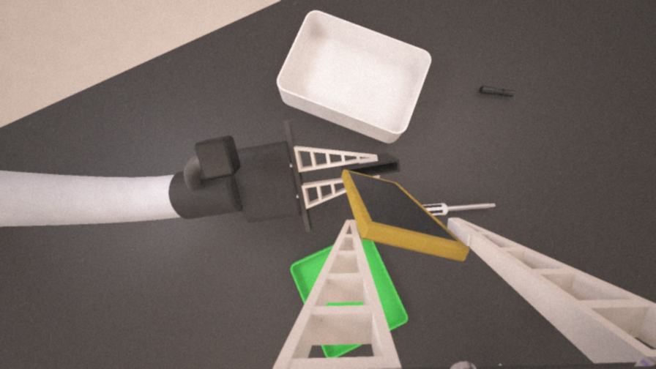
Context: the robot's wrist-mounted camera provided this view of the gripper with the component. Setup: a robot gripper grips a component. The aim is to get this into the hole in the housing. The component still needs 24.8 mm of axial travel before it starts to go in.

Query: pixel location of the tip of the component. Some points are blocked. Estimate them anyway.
x=369, y=179
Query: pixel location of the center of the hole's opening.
x=372, y=170
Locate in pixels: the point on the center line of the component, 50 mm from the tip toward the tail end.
x=382, y=197
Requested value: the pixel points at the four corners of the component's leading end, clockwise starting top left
x=344, y=170, x=395, y=183, x=393, y=188, x=342, y=176
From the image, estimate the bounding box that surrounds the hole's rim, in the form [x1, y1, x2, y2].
[345, 161, 398, 178]
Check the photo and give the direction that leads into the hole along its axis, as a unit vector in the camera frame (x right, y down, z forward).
[-0.01, -0.25, 0.97]
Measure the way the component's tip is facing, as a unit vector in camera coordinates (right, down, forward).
[-0.02, -0.27, 0.96]
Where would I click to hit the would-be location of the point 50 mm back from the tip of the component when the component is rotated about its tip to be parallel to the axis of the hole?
x=381, y=196
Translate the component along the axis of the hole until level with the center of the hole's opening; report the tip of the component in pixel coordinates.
x=364, y=174
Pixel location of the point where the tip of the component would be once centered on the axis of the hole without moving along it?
x=377, y=175
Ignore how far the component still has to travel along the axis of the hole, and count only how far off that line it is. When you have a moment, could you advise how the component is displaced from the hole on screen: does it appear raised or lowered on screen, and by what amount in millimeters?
Lowered, 4.0 mm
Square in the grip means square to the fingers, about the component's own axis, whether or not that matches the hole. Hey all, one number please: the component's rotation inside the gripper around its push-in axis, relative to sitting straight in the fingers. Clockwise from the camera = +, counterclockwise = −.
16°
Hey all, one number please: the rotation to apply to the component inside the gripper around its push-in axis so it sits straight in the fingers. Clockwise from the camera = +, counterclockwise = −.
-16°
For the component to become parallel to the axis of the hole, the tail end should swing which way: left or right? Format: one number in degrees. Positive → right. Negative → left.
-1
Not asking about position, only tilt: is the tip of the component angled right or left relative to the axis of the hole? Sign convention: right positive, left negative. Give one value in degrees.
-1
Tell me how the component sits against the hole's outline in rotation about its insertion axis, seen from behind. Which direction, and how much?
Clockwise, 24 degrees
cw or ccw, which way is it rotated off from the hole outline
cw
